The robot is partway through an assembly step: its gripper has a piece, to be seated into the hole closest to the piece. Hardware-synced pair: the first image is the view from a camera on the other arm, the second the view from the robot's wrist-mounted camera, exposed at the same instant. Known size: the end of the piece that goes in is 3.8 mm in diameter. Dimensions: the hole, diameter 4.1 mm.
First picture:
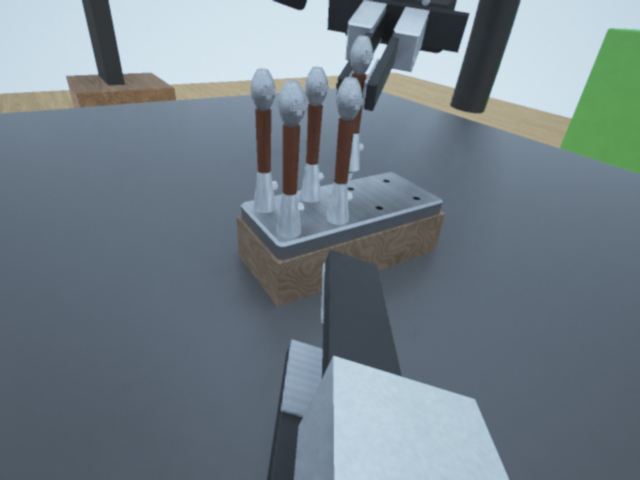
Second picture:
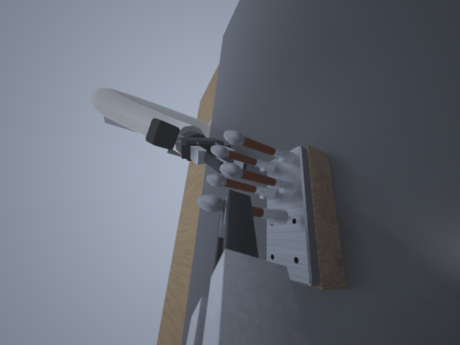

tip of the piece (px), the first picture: [348, 180]
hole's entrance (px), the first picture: [350, 188]
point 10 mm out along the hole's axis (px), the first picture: [352, 172]
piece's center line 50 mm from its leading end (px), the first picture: [358, 88]
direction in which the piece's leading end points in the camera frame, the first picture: [-0.06, 0.84, 0.53]
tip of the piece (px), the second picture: [290, 218]
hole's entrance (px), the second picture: [294, 221]
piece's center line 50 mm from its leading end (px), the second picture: [232, 207]
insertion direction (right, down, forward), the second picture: [0.88, 0.25, 0.41]
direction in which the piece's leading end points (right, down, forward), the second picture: [0.88, 0.25, 0.41]
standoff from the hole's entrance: 5.2 mm
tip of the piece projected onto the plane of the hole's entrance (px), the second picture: [295, 219]
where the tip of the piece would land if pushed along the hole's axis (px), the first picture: [347, 188]
